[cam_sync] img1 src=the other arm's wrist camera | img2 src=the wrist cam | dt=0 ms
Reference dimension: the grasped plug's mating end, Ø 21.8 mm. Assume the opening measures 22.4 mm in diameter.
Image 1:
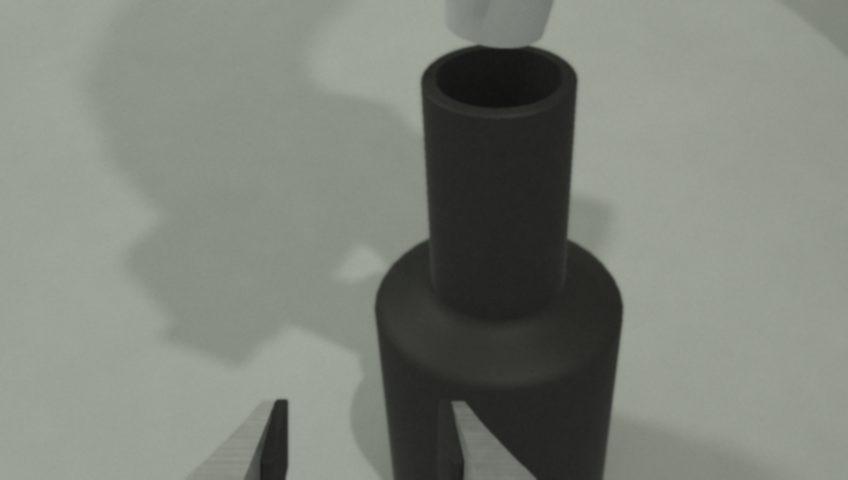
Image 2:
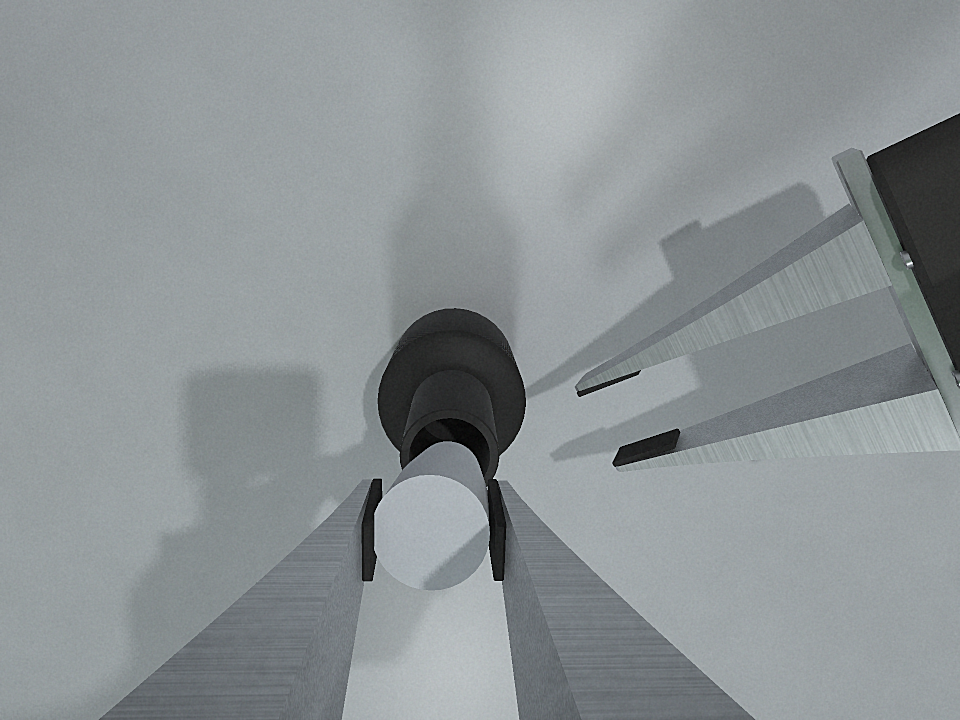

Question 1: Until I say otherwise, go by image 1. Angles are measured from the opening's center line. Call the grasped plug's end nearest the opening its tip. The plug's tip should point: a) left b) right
b

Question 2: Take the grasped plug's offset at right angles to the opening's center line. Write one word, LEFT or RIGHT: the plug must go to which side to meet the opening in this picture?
RIGHT

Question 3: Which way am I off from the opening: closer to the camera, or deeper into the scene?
Deeper into the scene.

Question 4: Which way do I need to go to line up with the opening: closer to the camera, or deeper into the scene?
Closer to the camera.
